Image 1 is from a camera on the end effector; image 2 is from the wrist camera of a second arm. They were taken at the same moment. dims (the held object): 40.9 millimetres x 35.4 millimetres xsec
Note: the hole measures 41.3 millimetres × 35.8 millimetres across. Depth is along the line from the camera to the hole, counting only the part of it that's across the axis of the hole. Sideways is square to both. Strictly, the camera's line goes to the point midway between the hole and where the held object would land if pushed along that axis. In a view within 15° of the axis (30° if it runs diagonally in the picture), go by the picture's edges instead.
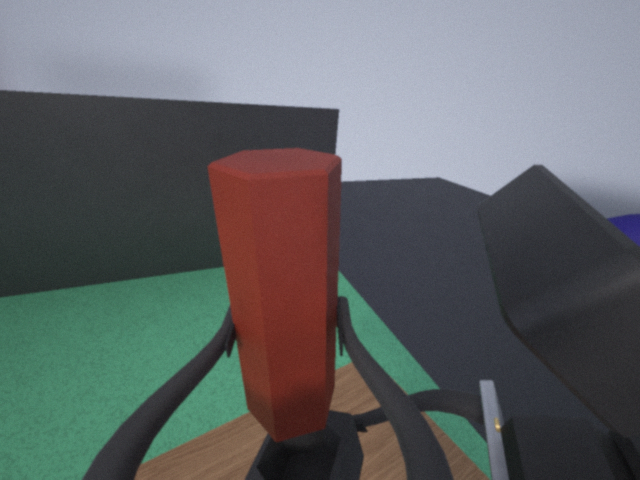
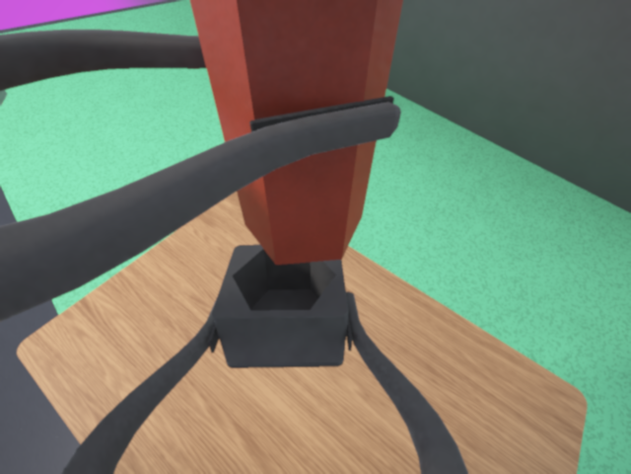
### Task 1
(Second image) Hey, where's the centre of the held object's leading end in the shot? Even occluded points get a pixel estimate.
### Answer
(304, 223)
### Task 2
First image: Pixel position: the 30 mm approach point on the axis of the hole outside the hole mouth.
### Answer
(280, 407)
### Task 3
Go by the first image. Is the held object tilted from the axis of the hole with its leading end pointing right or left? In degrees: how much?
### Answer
Left, 11 degrees
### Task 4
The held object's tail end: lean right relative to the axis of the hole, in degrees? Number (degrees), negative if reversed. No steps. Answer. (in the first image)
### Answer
11
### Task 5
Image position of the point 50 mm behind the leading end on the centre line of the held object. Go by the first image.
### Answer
(287, 314)
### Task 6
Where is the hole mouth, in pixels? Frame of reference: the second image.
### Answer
(284, 275)
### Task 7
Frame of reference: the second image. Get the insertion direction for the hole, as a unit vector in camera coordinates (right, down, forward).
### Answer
[0.00, 0.82, 0.57]
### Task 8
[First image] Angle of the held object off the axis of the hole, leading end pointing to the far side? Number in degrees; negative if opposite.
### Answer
10
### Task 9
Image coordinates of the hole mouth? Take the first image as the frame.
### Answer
(299, 452)
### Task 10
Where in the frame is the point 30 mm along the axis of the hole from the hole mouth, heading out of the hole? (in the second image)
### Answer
(278, 209)
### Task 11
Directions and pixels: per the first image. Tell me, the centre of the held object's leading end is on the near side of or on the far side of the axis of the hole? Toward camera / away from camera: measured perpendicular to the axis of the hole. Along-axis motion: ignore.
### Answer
Far side
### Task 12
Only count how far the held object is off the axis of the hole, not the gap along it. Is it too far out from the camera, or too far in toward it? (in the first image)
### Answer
Too far out from the camera, 6.1 mm.
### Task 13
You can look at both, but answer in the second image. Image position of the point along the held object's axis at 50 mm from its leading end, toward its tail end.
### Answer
(301, 69)
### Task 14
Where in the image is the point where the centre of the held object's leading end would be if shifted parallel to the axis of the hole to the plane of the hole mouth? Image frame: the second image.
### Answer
(305, 275)
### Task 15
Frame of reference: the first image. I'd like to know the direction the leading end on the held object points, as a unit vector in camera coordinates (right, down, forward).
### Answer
[0.00, 0.90, 0.44]
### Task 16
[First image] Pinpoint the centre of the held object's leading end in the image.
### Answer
(292, 399)
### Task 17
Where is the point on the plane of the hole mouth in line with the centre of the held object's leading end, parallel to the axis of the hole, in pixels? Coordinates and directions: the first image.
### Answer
(306, 434)
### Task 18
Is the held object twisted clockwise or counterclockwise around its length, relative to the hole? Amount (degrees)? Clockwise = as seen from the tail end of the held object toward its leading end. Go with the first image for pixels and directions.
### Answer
Counterclockwise, 5 degrees
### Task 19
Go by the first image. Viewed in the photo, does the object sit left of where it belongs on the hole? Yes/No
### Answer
No
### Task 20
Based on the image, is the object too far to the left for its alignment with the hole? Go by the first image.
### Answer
No
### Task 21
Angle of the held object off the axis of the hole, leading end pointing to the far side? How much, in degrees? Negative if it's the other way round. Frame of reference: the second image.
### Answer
15
